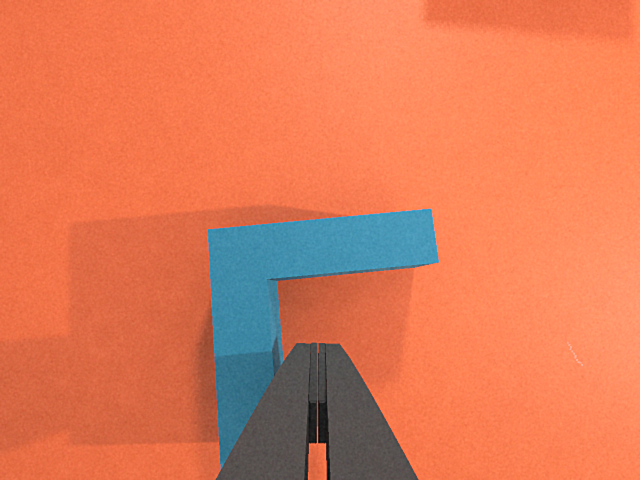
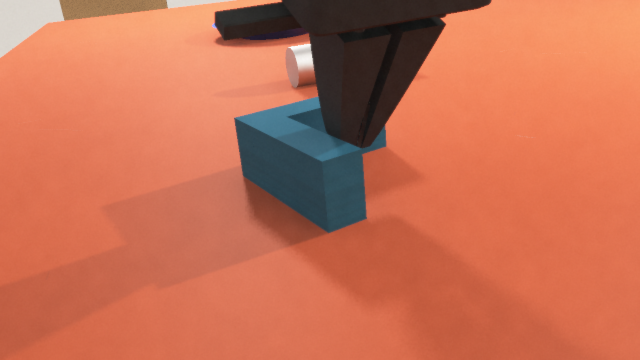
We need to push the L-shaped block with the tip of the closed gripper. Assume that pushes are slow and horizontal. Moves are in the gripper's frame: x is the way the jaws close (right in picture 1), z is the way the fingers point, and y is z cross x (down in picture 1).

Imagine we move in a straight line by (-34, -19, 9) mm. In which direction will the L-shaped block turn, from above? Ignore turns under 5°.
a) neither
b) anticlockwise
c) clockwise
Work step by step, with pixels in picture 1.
The push goes from (317, 360) to (222, 300).
In picture 1, it goes mostly left.
The center of mass is at (292, 301).
The push's line passes below the center of mass.
Pushing left, below the center of mass, turns it clockwise.
Answer: c

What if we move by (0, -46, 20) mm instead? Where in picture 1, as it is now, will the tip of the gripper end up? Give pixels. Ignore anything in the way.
(318, 218)

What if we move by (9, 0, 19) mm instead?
(339, 329)

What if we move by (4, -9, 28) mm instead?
(327, 298)

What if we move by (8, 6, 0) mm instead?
(340, 375)
